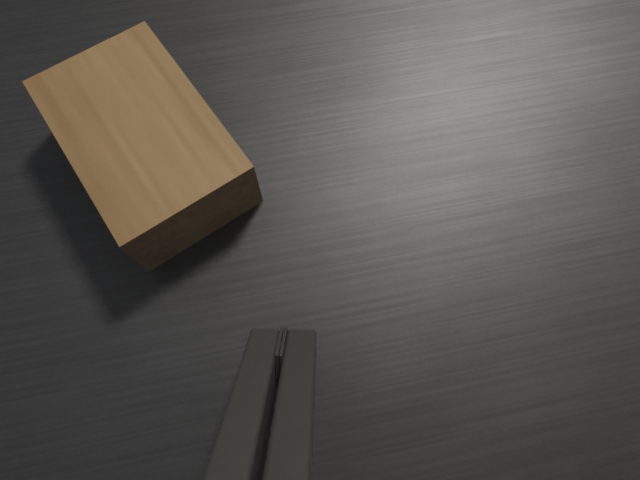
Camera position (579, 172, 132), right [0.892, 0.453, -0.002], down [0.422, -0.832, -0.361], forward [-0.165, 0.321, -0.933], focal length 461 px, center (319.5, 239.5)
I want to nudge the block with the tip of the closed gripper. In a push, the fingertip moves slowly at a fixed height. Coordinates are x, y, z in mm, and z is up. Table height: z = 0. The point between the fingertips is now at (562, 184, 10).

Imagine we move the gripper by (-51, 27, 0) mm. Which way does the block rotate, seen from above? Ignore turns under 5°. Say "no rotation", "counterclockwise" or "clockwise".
no rotation

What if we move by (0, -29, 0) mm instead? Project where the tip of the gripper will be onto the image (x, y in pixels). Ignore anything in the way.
(227, 451)

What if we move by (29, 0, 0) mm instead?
(385, 397)

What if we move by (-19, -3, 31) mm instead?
(184, 295)
